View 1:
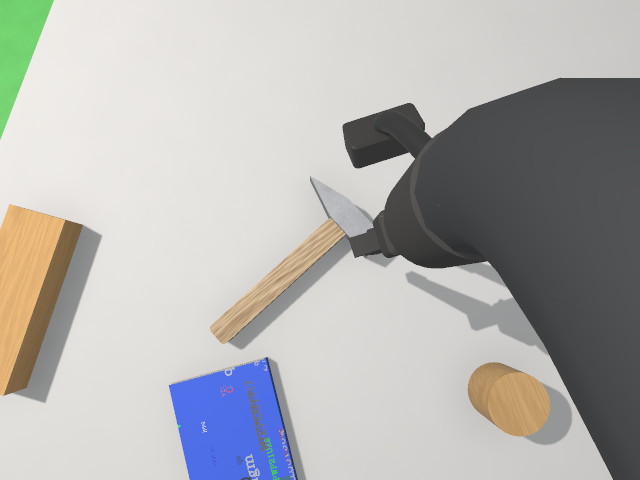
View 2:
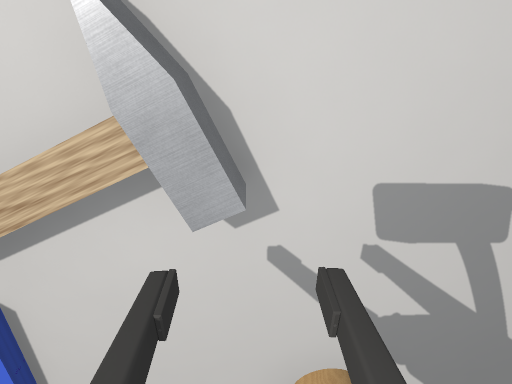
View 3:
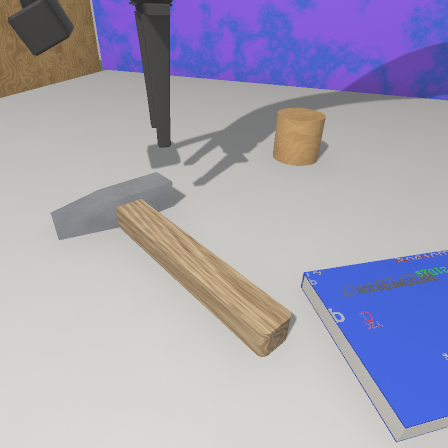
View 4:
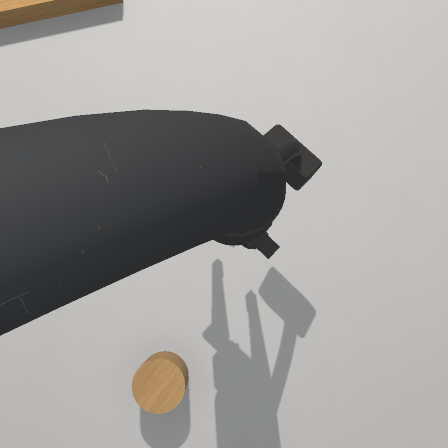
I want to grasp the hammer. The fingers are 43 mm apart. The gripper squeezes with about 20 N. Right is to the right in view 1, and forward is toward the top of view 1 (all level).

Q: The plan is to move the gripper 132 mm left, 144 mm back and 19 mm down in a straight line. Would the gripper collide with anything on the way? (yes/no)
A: no
